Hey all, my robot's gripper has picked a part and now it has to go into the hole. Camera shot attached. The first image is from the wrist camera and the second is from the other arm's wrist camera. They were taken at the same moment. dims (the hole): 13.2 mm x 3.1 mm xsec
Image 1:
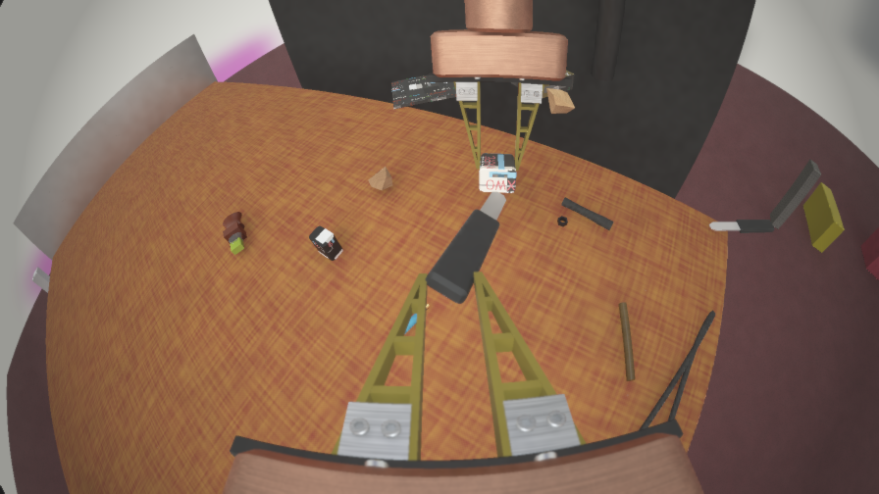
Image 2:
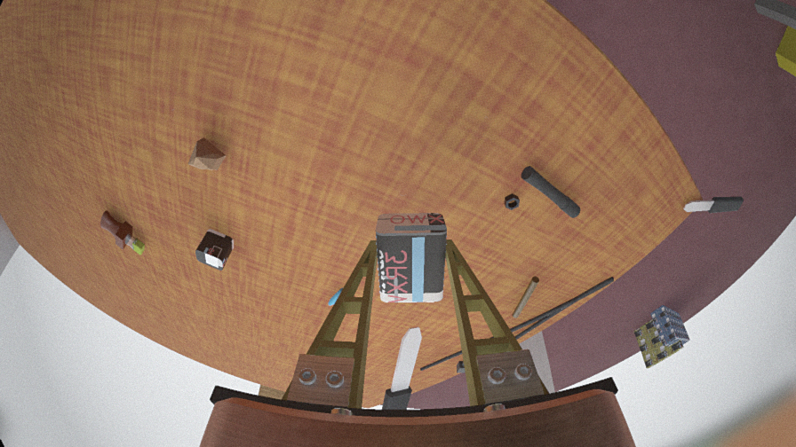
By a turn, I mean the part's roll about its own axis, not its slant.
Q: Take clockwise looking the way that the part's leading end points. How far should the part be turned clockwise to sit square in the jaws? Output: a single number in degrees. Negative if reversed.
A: -27
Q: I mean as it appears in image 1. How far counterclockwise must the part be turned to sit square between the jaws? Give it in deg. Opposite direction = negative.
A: +27
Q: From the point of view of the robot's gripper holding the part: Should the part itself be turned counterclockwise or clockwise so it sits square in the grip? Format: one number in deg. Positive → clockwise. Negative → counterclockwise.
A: -27
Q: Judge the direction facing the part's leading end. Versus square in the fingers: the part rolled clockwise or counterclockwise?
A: Counterclockwise
